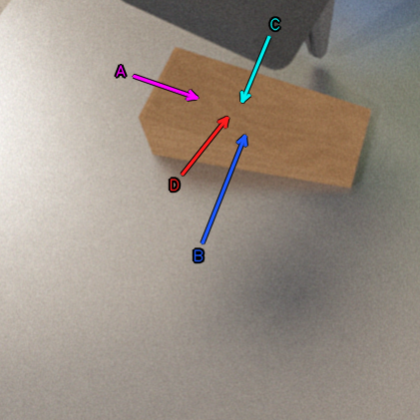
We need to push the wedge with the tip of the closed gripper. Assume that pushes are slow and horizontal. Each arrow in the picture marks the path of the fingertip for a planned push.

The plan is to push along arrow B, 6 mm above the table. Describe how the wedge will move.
It slides, and turns counterclockwise by about 10° (seen from above).
